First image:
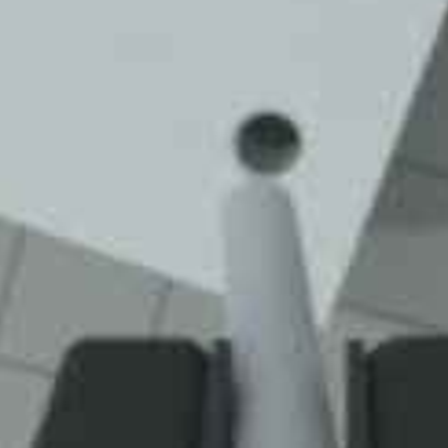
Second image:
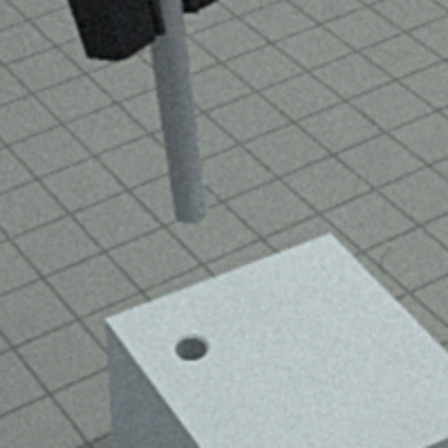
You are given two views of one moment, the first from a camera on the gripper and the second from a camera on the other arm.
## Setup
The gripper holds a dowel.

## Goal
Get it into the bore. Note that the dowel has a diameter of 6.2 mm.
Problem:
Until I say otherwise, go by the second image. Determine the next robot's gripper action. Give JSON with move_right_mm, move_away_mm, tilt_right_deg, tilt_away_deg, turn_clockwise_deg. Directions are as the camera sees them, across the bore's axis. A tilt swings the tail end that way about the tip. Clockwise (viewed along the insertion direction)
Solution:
{"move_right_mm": 0.0, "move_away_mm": 0.1, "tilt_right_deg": 6, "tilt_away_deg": -1, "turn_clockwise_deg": 0}
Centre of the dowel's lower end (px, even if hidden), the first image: (258, 212)
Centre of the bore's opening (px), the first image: (269, 145)
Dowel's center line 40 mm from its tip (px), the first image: (278, 386)
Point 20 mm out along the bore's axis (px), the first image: (263, 181)
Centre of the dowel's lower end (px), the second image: (191, 215)
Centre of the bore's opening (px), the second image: (190, 347)
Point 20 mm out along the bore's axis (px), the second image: (191, 274)
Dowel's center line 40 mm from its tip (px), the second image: (166, 27)
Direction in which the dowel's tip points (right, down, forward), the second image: [0.17, 0.69, 0.71]
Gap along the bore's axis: 35 mm
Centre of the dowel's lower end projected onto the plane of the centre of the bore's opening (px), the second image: (191, 347)
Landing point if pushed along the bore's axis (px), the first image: (269, 144)
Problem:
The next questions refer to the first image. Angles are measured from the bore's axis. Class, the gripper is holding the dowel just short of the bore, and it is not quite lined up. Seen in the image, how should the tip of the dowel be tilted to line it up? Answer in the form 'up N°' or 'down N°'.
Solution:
down 5°
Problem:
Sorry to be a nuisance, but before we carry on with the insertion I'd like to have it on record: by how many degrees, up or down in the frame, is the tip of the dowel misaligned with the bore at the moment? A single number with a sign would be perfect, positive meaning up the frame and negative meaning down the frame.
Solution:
+5°
